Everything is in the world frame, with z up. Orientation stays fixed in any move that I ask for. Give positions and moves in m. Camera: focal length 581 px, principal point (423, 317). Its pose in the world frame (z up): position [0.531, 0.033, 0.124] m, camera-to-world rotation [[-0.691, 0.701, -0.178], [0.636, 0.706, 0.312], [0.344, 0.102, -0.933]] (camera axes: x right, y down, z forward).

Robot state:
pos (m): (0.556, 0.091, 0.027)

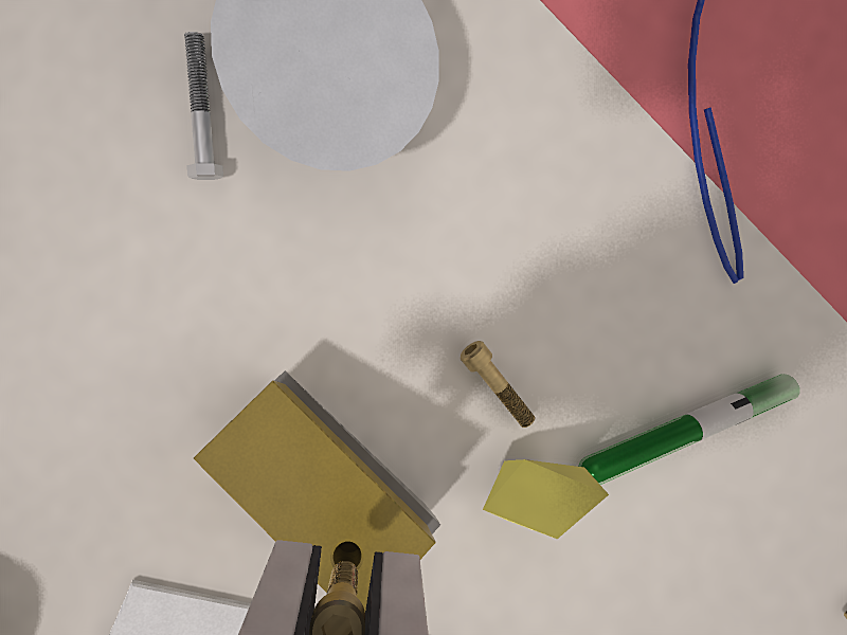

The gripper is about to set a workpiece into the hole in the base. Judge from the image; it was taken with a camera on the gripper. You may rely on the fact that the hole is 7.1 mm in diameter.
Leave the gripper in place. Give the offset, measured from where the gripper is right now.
(0.000, 0.000, 0.000)

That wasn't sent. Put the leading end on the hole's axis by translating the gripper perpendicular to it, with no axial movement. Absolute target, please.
(0.556, 0.091, 0.027)
